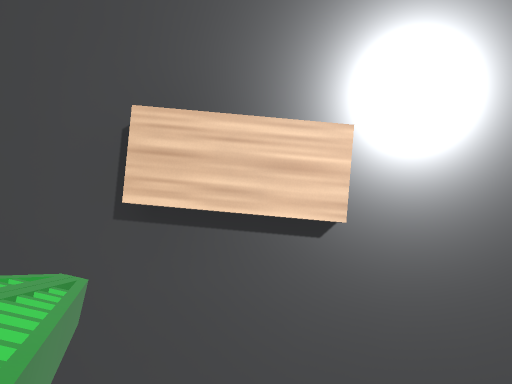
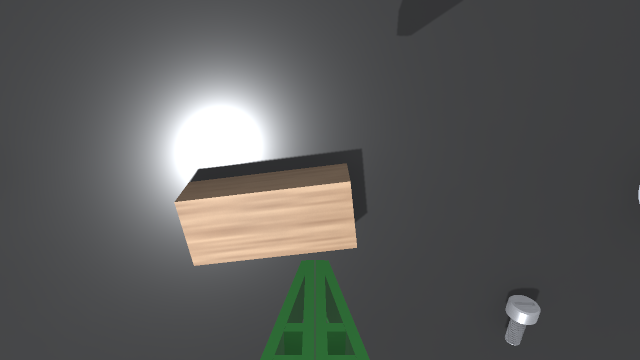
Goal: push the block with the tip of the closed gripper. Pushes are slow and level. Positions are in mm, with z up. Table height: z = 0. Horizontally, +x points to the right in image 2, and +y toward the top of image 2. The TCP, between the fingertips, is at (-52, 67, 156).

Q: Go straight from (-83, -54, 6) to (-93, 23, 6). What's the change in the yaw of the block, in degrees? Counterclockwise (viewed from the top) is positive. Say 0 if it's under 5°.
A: -21
